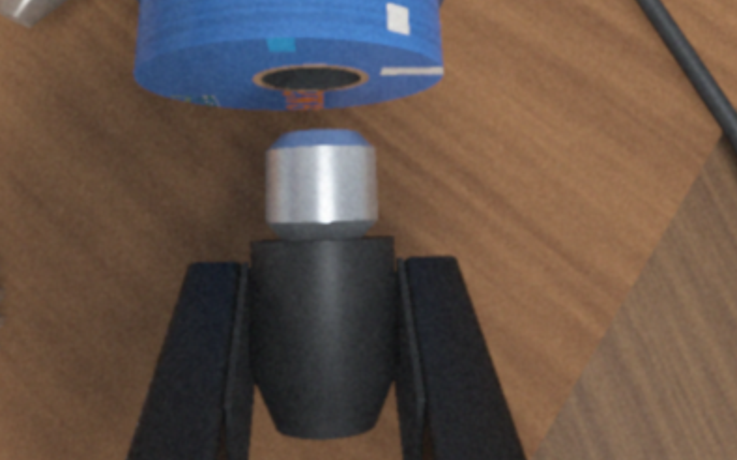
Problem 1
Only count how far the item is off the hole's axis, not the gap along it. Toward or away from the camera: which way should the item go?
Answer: Away from the camera
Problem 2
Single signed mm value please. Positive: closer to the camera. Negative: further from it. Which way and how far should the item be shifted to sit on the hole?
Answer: -7
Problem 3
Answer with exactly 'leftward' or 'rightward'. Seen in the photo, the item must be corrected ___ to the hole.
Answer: leftward
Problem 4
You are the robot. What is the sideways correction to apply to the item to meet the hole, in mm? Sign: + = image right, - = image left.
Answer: -1 mm
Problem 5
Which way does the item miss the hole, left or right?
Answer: right
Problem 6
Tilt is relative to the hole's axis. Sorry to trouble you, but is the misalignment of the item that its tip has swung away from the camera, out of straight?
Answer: No
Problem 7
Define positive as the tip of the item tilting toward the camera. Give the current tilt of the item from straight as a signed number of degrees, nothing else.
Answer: 4
